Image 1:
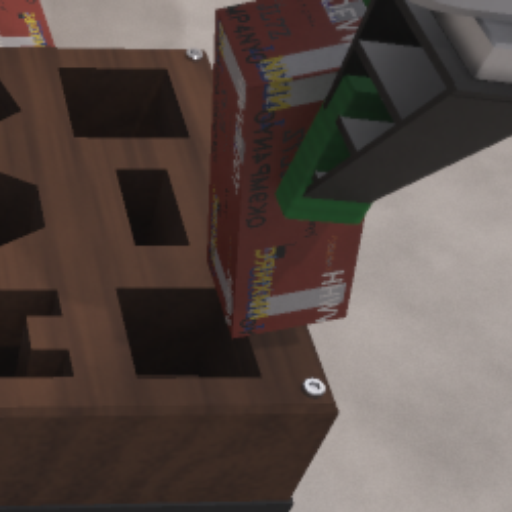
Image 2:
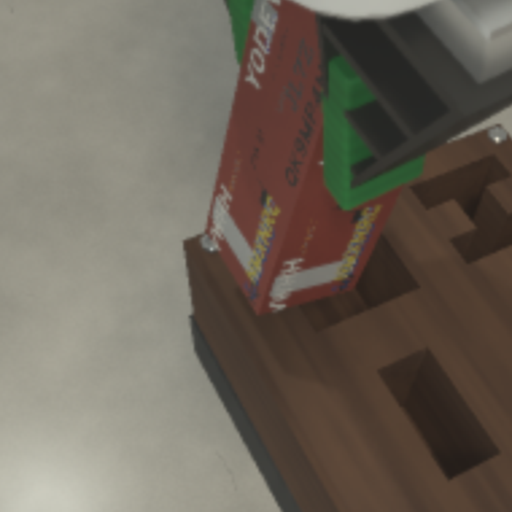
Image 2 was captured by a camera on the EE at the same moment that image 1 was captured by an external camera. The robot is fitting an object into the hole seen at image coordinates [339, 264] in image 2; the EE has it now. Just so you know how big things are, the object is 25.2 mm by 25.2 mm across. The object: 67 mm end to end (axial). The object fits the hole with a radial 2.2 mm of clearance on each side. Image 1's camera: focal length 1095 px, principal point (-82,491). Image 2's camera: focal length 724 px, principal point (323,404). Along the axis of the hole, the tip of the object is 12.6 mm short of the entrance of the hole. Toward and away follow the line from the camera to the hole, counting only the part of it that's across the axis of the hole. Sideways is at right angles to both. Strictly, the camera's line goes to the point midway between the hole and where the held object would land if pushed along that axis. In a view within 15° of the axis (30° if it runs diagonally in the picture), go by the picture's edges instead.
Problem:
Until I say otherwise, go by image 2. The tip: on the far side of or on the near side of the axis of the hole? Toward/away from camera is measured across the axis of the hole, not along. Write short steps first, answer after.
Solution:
Image 2: tip at (279,261), hole at (339,264)
Image 1: tip at (274,289), hole at (186,331)
Let g be the gap along the axis, d the offset away from image 2's camera, and s the offset to the right in image 2
s ≈ -14.1 mm
In image 2 it looks -1.5 mm out along the axis: 0.61 g + 0.79 d + 0.05 s = -1.5
In image 1 it looks 15.1 mm out along the axis: 0.73 g - 0.68 d + 0.09 s = 15.1
Solving: g = 12.5 mm, d = -10.7 mm
So: Near side
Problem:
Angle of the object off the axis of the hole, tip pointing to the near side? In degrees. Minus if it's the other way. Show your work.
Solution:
Tip at (279,261)
30 mm back along its center line: (317,153)
If it were straight, that would be at (284,162)
The difference has a component of 17.1 px to the far side
At about 3.93 px/mm, that's 17.1 / 3.93 = 4.4 mm
Its tail end leans asin(4.4 / 30) = 8° that way, so its tip points to the near side
So: 8
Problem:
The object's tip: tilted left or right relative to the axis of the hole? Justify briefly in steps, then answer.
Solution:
Tip at (279,261)
30 mm back along its center line: (317,153)
If it were straight, that would be at (284,162)
The difference has a component of 31.4 px right
At about 5.28 px/mm, that's 31.4 / 5.28 = 5.9 mm
Its tail end leans asin(5.9 / 30) = 11° that way, so its tip points left
So: Left
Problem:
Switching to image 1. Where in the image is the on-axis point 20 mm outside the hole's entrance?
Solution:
(209,268)
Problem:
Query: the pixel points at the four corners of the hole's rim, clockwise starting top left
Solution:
(115,287), (232,287), (262,377), (136,378)
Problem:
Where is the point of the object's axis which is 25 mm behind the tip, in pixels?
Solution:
(282,206)
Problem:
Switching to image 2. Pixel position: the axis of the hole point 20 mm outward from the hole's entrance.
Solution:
(348,209)
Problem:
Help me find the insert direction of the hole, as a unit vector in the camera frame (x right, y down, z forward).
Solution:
[-0.08, 0.44, 0.89]
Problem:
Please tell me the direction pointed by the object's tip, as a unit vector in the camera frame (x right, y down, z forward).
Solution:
[-0.29, 0.53, 0.80]
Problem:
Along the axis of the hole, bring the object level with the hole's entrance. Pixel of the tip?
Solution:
(278,293)
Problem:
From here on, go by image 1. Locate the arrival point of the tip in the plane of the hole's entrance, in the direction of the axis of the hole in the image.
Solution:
(257,327)
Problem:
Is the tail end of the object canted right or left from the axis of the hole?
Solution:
Left
